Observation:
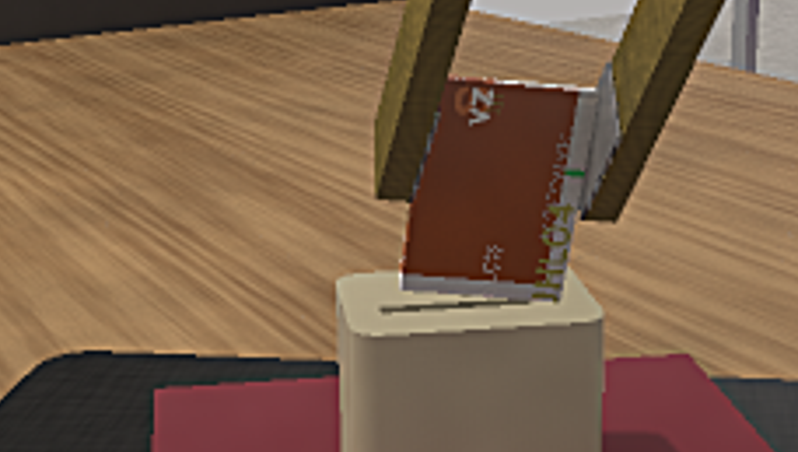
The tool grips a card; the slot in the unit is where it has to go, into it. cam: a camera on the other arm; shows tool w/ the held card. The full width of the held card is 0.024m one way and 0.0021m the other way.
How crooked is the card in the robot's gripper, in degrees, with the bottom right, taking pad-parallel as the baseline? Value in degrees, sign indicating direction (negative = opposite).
1

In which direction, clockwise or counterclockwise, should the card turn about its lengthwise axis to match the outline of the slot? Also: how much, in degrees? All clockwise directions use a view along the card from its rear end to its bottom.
0°

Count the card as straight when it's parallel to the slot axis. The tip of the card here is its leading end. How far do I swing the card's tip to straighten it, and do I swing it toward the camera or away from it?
2°, toward the camera

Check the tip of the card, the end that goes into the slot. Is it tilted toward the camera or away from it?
Away from it

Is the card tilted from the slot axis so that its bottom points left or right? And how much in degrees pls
left, 9°

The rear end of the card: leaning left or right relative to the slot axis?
right

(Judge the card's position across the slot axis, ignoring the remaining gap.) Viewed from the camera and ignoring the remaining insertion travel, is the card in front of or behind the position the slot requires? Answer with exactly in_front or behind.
in_front

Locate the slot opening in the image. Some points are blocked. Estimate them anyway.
[457, 305]

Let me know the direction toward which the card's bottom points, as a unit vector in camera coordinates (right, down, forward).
[-0.10, 0.92, 0.38]

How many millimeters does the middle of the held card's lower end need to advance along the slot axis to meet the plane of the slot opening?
8.5 mm

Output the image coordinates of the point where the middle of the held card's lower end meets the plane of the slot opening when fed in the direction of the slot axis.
[479, 348]
